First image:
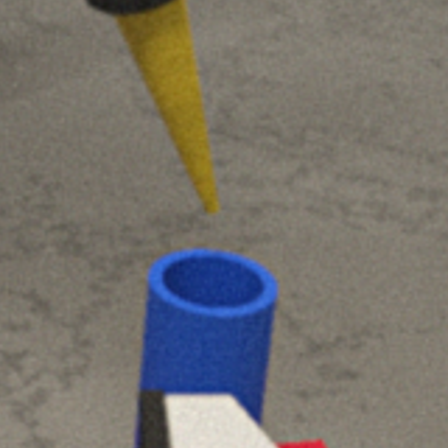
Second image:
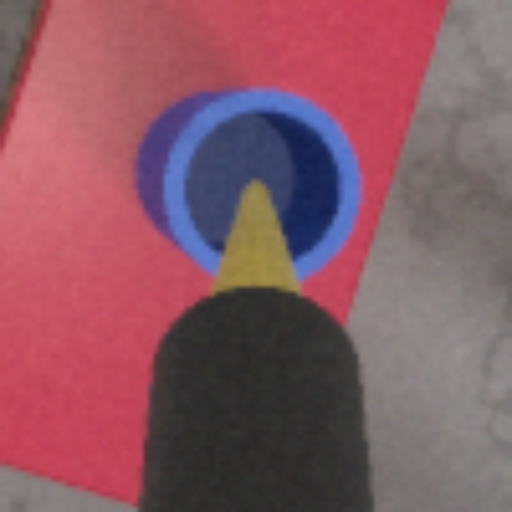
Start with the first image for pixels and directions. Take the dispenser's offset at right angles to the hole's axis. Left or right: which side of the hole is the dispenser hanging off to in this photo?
left
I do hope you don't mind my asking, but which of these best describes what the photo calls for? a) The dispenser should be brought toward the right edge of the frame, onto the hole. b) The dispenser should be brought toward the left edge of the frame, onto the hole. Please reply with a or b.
a
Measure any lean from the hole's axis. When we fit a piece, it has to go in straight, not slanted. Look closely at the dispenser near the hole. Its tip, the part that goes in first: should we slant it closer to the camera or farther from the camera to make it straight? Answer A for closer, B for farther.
A
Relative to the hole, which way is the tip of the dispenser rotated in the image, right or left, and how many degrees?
Right, 19.2 degrees
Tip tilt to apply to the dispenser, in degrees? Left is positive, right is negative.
+19.2°
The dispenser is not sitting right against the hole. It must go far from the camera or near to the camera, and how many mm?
Near to the camera, by 1.2 mm.
